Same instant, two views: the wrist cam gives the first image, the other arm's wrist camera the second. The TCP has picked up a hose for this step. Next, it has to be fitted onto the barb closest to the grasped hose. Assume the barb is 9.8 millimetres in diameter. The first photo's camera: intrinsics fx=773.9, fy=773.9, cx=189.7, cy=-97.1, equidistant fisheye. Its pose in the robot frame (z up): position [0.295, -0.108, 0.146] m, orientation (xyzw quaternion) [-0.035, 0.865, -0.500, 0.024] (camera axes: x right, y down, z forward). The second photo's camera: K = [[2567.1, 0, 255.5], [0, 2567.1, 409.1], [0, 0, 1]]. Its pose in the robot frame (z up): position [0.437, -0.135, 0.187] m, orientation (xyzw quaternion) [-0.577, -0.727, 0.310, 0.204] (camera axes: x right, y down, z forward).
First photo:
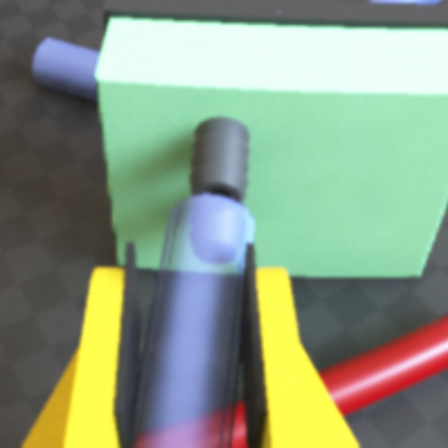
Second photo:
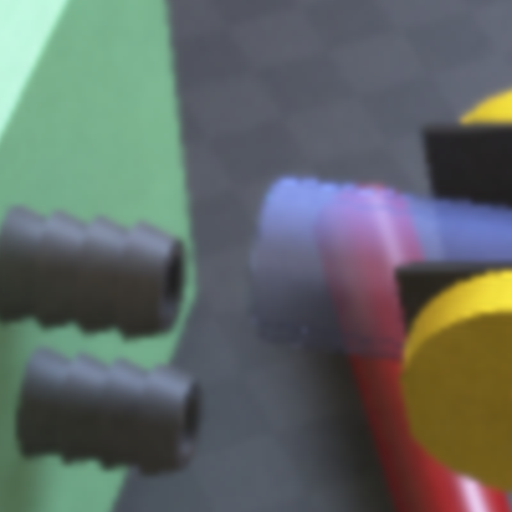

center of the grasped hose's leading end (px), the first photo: [211, 220]
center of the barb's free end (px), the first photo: [217, 197]
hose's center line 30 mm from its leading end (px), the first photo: [185, 399]
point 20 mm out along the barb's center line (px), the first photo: [208, 302]
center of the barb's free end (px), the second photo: [173, 286]
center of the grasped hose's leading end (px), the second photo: [271, 259]
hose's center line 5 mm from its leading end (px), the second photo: [333, 268]
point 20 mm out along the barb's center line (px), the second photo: [420, 320]
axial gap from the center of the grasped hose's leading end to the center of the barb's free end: 8.5 mm
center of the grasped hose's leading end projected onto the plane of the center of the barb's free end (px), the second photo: [166, 245]
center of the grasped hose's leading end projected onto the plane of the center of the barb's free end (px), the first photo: [214, 177]
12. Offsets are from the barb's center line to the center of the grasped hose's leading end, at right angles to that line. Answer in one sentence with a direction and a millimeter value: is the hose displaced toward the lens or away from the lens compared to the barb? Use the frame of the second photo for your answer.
It is displaced 3.8 mm toward the lens.
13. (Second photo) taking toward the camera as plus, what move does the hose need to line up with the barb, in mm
-3.8 mm
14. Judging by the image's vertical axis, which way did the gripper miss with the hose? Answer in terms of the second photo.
Up
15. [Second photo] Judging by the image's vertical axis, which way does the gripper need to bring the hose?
Down
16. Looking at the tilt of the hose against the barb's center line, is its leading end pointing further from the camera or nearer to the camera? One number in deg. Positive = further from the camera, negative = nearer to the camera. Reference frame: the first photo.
1
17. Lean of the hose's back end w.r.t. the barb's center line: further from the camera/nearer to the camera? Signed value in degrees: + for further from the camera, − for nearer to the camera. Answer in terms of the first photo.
-1
